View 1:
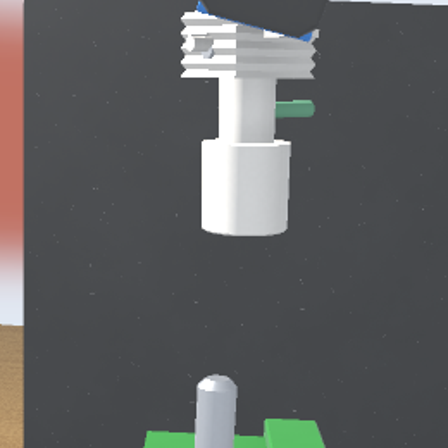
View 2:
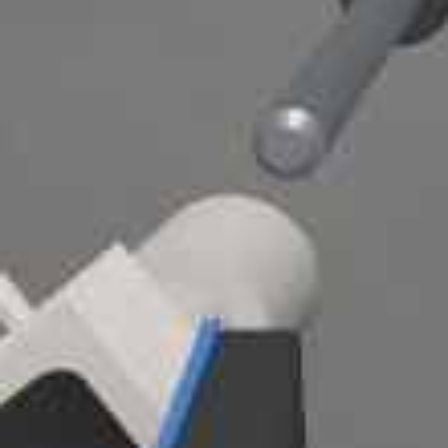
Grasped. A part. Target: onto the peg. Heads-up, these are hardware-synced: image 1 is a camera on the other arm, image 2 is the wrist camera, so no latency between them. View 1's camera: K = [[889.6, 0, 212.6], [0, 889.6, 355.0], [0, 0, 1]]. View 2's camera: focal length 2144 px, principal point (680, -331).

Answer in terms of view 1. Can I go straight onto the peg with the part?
No. Swing the part's rear end 2.1 degrees right and 3.7 degrees away from the camera, pivoting on its leading end. Shift the part 3.0 mm left and 1.2 mm toward the camera. Then guide it straight on.
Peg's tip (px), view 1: (217, 378)
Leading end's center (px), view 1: (244, 228)
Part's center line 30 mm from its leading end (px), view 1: (249, 39)
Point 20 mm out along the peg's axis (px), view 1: (224, 264)
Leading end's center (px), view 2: (232, 282)
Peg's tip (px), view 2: (285, 149)
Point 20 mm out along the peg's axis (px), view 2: (235, 221)
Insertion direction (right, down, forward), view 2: [0.02, -0.07, 1.00]
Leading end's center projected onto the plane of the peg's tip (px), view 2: (298, 181)
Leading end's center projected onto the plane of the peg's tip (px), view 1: (235, 377)
